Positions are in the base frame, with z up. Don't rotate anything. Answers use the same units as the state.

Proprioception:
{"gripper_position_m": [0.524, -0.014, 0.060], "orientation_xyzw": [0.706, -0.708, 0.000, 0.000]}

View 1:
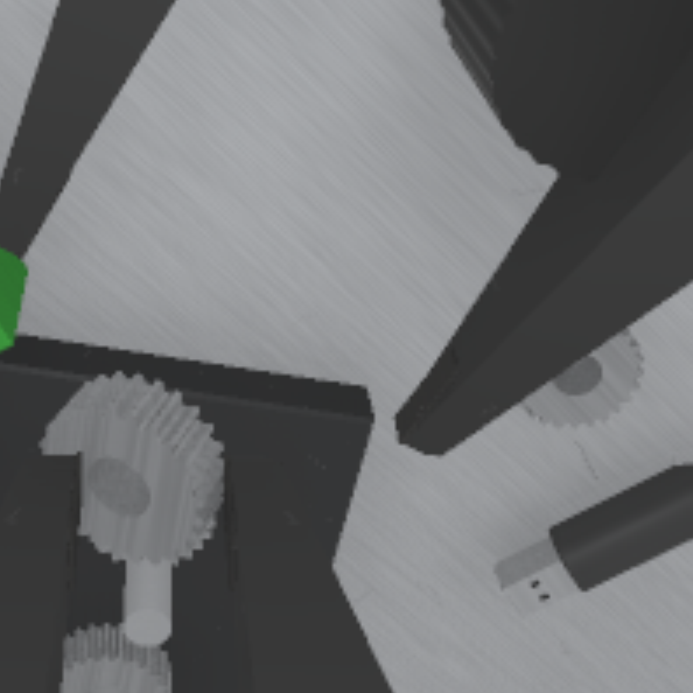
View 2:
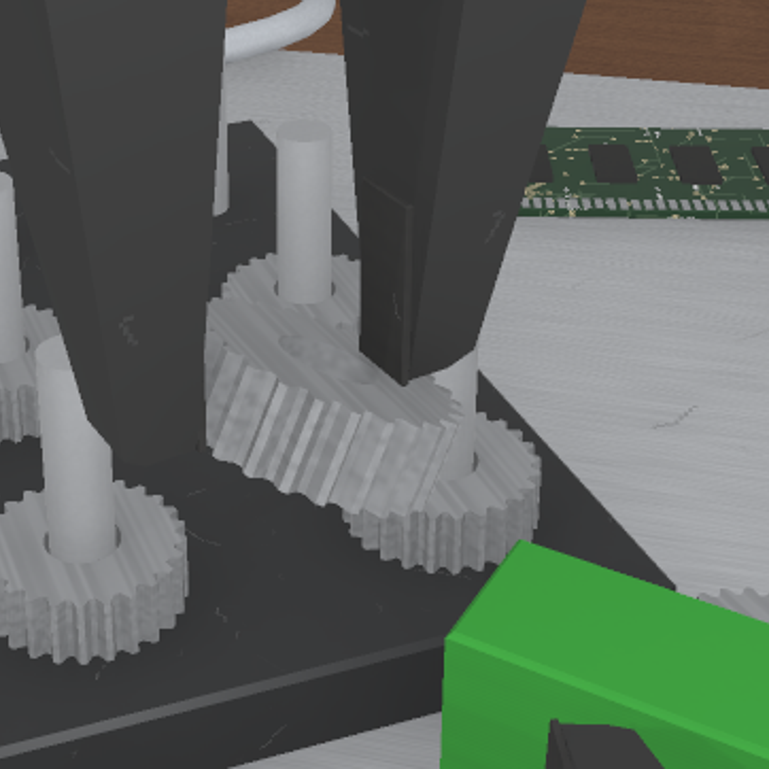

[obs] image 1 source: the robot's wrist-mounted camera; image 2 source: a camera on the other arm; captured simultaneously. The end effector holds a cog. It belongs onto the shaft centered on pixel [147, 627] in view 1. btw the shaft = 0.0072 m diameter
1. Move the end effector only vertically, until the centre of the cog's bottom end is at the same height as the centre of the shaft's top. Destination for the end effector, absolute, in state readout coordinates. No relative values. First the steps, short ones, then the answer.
Now at [0.524, -0.014, 0.060]
Move by [0.000, 0.000, -0.015]
x: 0.524 + 0.000 = 0.524
y: -0.014 + 0.000 = -0.014
z: 0.060 - 0.015 = 0.045
Final answer: [0.524, -0.014, 0.045]
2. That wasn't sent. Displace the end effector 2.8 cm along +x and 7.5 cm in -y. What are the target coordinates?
[0.552, -0.089, 0.060]
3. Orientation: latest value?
[0.706, -0.708, 0.000, 0.000]
